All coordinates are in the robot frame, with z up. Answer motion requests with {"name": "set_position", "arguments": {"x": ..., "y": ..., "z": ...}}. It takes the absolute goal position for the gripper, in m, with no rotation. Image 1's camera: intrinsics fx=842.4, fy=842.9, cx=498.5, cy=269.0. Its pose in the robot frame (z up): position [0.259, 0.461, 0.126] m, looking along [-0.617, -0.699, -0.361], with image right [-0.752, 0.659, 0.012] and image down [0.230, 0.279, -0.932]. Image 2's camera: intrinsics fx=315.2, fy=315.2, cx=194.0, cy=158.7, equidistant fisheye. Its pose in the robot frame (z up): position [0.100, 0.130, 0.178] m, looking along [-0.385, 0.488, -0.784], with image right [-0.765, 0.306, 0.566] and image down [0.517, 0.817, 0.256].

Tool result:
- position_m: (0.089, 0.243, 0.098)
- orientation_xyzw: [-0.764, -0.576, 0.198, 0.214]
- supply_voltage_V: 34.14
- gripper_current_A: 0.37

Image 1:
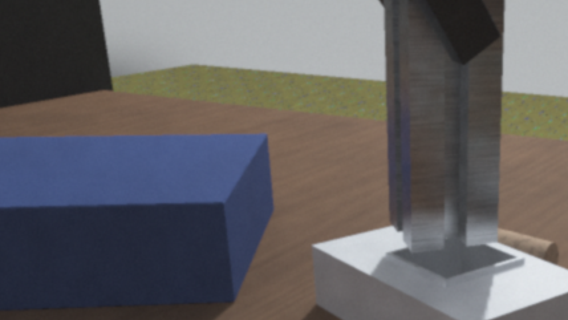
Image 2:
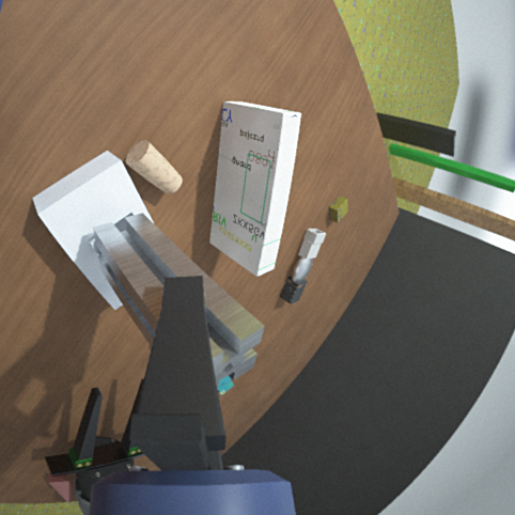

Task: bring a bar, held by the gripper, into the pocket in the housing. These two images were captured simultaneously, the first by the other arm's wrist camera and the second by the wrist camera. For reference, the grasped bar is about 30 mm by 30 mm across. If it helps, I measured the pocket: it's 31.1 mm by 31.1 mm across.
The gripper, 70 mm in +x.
{"name": "set_position", "arguments": {"x": 0.159, "y": 0.243, "z": 0.098}}
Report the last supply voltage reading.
34.14 V
